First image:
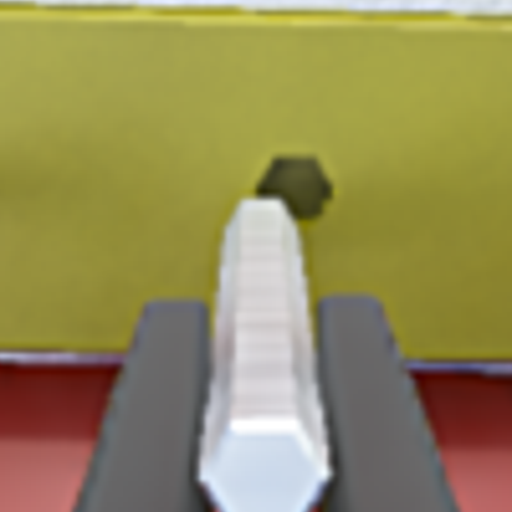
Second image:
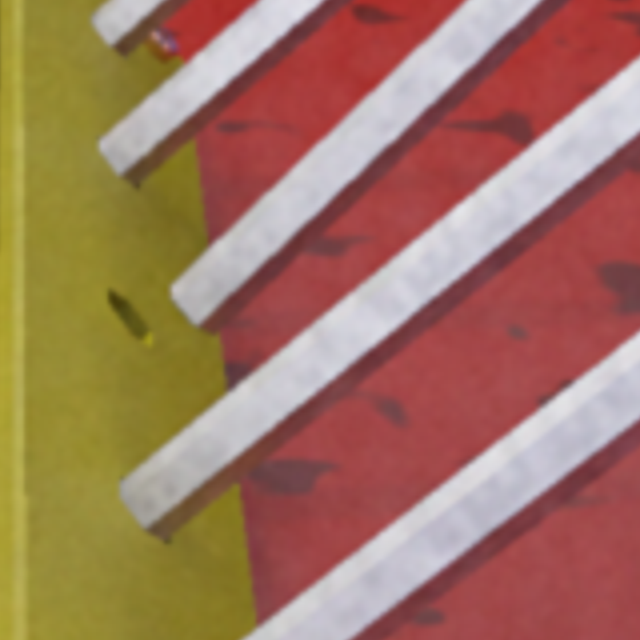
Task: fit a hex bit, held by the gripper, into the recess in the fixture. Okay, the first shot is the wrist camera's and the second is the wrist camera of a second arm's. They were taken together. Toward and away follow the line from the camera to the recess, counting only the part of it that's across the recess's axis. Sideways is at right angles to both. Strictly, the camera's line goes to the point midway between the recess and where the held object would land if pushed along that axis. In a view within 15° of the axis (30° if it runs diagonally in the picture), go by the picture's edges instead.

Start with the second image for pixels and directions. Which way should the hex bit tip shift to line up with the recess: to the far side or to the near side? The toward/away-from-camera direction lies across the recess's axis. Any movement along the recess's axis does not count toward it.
far side
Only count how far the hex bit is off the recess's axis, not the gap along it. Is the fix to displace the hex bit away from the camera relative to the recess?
Yes
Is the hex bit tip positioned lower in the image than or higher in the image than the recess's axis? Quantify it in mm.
lower, 2.3 mm
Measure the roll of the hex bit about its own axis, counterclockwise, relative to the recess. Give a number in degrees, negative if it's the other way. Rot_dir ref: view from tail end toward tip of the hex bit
2
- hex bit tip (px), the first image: (261, 230)
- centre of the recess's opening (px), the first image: (294, 191)
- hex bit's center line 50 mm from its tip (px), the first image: (263, 405)
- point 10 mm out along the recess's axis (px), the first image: (292, 221)
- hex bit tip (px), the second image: (190, 313)
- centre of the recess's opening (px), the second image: (130, 317)
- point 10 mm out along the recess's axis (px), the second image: (245, 221)
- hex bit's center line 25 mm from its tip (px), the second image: (475, 42)
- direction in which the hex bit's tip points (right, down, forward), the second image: [-0.71, 0.61, 0.36]
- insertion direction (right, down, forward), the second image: [-0.75, 0.56, 0.36]
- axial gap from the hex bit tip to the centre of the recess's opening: 3.6 mm
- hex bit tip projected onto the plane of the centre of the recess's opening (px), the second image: (149, 348)
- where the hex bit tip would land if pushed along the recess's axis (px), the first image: (262, 218)
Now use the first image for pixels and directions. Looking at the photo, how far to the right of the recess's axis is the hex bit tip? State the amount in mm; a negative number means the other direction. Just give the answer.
-2.0
